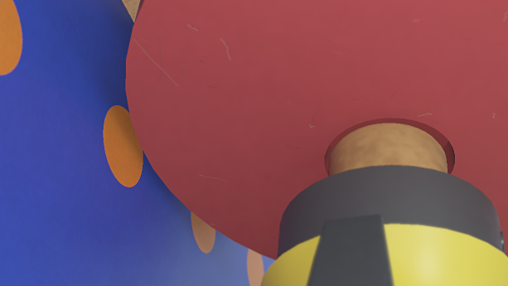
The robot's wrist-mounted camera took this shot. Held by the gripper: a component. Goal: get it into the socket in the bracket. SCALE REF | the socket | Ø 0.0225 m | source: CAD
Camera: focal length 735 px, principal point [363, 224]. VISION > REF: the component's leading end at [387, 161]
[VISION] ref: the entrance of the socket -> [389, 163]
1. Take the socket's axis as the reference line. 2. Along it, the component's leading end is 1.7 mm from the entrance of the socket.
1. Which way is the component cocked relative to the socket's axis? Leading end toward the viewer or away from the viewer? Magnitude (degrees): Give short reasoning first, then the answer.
If it were straight, the component would be seen about 50° from end-on
It's seen about 50° from end-on
Its back end leans 50 - 50 = 0°
So: 0°
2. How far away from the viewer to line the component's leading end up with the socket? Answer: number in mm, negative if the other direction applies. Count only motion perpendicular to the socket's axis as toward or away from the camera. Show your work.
Leading end at [387, 161], socket at [389, 163]
Gap along the axis ≈ 1.7 mm
Pushed straight in, it lands at [387, 153]
Its miss has a component of 9.6 px toward the viewer
Scale that way ≈ 3.79 px/mm
Offset = 9.6 / 3.79 = 2.5 mm
So: 2.5
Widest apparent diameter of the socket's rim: 130 px
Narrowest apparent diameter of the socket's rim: 84 px
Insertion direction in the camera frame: [0.00, -0.82, 0.57]
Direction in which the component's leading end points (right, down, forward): [0.00, -0.82, 0.57]
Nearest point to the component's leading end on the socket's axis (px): [389, 170]
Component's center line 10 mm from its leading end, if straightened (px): [388, 209]
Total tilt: 0°
